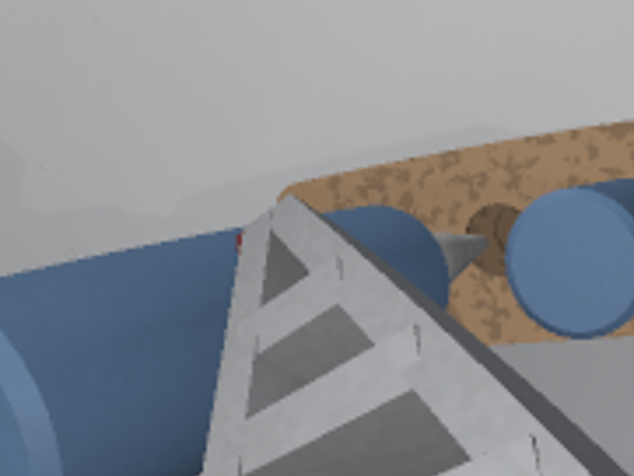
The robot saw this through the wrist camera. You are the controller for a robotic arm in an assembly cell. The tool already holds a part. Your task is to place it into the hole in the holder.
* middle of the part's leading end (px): (481, 243)
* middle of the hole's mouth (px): (500, 240)
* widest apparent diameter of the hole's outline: 75 px
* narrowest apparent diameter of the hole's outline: 69 px
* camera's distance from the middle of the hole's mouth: 13.9 cm
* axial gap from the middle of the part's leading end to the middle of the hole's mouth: 22.8 mm
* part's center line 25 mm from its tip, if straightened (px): (421, 264)
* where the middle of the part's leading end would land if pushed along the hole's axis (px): (518, 229)
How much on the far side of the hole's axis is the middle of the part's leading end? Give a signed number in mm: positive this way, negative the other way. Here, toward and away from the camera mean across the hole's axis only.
-3.9
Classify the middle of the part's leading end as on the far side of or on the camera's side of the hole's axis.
camera's side
